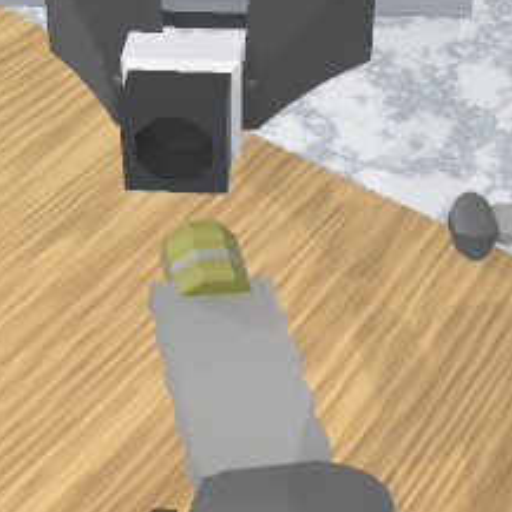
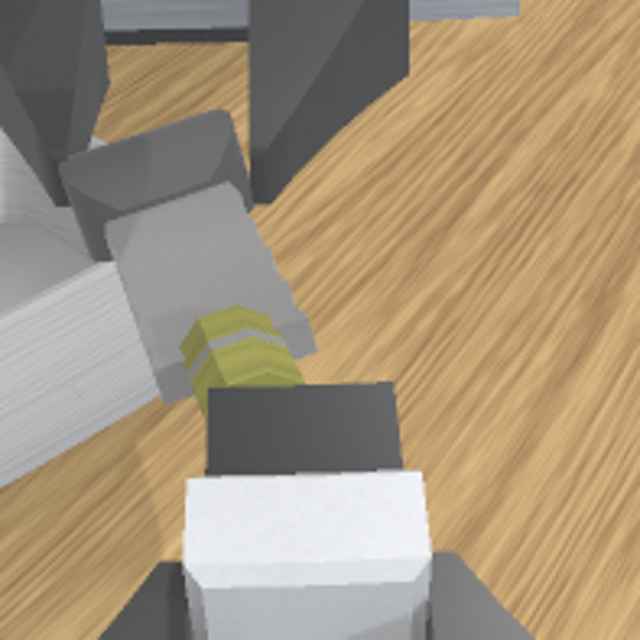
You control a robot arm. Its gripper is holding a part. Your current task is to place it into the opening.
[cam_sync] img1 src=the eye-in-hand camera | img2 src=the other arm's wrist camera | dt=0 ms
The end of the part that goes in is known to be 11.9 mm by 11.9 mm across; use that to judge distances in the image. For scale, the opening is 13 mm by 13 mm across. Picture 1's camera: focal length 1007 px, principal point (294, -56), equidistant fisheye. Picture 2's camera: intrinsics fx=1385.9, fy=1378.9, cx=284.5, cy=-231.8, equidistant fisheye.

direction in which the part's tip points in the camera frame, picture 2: [0.29, 0.22, -0.93]
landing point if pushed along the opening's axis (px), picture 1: (203, 197)
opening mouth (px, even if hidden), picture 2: (303, 442)
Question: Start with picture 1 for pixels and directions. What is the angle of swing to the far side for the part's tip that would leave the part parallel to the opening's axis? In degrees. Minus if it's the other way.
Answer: 6
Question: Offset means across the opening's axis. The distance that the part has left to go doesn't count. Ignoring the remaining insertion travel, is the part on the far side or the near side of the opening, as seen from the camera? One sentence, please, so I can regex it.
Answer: It is on the far side.
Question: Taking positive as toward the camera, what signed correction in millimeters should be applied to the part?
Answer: +9.0 mm
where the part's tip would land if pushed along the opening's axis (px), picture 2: (260, 500)
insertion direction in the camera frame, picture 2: [0.01, 0.38, -0.93]
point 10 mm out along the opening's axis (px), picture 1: (167, 184)
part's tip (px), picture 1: (196, 243)
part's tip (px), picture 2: (260, 414)
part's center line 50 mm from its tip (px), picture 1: (274, 511)
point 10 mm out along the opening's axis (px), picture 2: (300, 372)
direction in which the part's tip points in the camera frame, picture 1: [-0.26, -0.50, 0.82]
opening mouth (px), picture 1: (173, 150)
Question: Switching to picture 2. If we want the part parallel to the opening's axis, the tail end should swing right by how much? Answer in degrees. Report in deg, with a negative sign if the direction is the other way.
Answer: 16
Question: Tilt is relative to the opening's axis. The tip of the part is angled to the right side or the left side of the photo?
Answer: It is angled to the right side.
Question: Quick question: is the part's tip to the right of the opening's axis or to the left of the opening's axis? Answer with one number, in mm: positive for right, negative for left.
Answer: -4.5
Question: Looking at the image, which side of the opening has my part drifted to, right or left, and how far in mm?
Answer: Left, 4.5 mm
